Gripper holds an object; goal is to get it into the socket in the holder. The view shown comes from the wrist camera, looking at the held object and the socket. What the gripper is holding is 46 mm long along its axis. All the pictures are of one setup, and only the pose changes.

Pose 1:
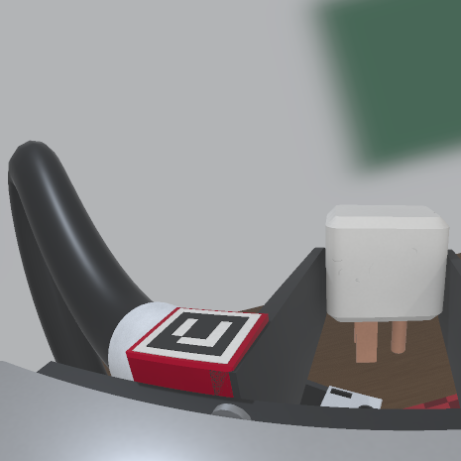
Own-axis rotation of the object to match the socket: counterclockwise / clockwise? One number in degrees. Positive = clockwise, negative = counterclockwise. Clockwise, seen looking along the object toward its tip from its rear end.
14.2

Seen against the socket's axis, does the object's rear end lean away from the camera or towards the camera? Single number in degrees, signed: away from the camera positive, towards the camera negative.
0.6

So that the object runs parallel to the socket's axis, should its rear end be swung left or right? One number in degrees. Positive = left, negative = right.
-9.6

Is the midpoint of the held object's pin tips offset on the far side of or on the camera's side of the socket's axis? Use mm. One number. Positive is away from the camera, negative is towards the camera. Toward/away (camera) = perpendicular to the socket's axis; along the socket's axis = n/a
0
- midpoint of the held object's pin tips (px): (380, 351)

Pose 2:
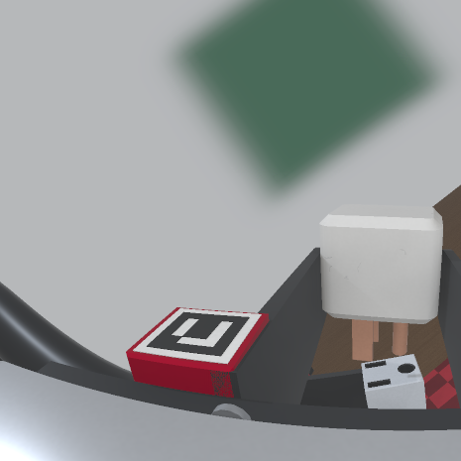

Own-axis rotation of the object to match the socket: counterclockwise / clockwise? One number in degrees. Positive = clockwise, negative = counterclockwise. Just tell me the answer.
-14.2

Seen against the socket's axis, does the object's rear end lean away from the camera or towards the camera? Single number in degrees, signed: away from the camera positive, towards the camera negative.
0.5

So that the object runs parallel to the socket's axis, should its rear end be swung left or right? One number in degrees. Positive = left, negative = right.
8.7

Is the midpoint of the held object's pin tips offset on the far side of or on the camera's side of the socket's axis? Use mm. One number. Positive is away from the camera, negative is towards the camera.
-11
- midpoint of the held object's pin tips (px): (381, 351)

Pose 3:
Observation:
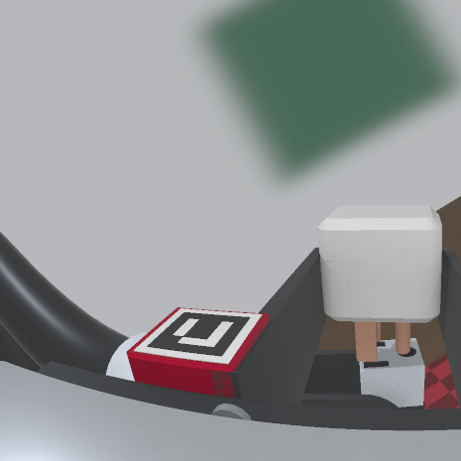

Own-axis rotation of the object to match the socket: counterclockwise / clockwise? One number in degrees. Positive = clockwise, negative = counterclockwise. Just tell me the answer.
-9.7

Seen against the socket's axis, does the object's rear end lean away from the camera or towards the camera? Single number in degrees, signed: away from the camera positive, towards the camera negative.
0.6

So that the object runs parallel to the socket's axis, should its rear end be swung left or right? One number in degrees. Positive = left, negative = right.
0.1

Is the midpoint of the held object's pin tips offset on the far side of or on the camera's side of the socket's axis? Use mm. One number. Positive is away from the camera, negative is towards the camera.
-4
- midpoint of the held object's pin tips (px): (384, 351)

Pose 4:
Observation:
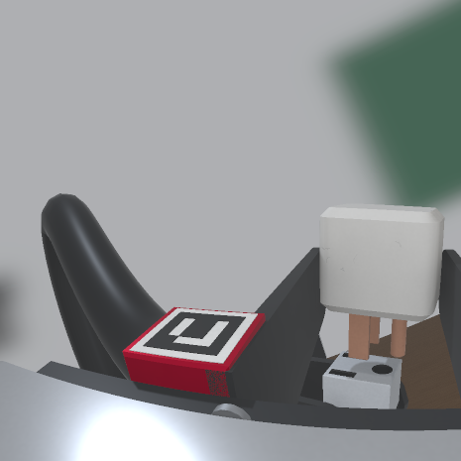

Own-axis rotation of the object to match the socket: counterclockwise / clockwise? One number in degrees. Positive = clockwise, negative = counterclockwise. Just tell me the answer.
-0.5

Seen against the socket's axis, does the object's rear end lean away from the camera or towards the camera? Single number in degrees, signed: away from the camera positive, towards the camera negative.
0.0

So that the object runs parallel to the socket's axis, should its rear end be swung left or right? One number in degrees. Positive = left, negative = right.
0.0

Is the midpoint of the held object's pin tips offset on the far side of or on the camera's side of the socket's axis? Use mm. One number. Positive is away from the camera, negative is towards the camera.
3
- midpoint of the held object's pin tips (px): (379, 352)

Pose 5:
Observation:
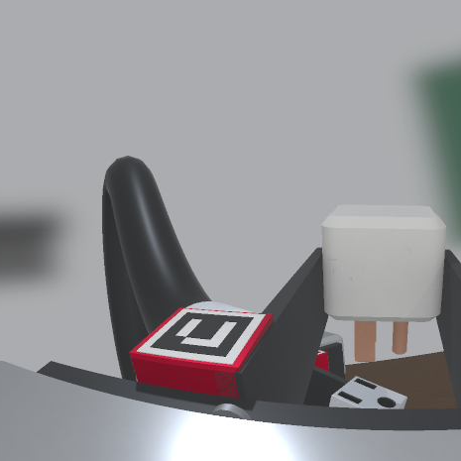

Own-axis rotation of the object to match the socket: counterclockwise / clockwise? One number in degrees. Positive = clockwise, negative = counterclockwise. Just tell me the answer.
22.9

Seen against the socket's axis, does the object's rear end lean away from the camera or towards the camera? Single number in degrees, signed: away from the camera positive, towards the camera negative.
-7.4

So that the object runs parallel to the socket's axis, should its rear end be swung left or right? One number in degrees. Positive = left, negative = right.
-11.2
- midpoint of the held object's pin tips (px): (381, 351)

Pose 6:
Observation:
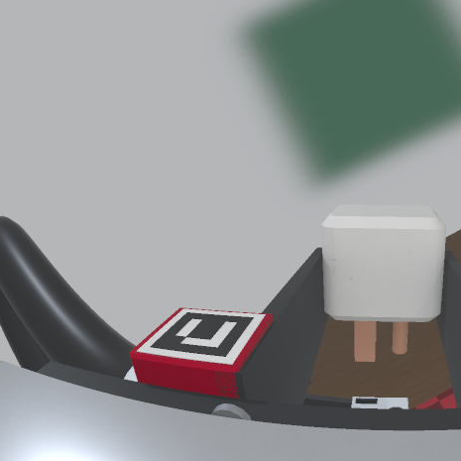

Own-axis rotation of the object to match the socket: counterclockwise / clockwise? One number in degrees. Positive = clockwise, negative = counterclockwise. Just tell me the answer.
0.0

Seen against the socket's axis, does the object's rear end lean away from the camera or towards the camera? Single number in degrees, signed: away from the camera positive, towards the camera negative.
0.0

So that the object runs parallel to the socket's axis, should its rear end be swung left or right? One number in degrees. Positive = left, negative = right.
0.0

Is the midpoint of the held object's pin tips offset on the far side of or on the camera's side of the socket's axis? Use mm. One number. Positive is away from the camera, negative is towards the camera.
0
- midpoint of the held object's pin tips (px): (381, 351)

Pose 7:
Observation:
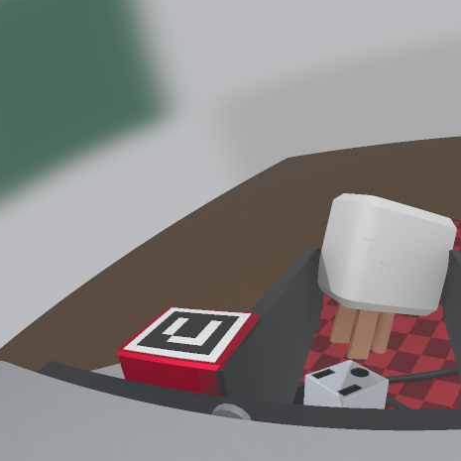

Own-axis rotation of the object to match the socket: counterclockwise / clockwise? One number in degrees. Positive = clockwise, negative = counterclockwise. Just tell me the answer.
-19.1

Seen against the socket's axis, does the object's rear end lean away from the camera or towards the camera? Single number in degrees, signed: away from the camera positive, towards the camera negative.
6.6

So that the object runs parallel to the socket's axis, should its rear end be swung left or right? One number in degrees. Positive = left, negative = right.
6.9

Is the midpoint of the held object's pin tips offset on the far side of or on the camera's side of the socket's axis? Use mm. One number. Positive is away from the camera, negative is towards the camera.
-4
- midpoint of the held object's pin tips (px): (362, 351)

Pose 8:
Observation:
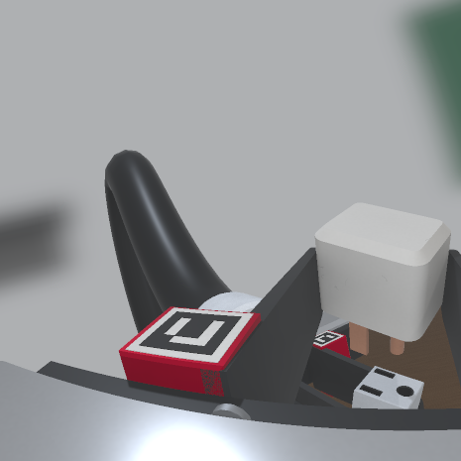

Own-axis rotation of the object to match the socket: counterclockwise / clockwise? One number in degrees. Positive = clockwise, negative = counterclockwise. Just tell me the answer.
-3.4

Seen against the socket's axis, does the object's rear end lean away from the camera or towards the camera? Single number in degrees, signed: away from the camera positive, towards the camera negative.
-13.4

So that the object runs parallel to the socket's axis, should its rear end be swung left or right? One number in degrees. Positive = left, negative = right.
-4.9

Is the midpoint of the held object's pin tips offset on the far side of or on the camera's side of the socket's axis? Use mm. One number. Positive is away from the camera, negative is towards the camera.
-2
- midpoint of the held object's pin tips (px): (381, 345)
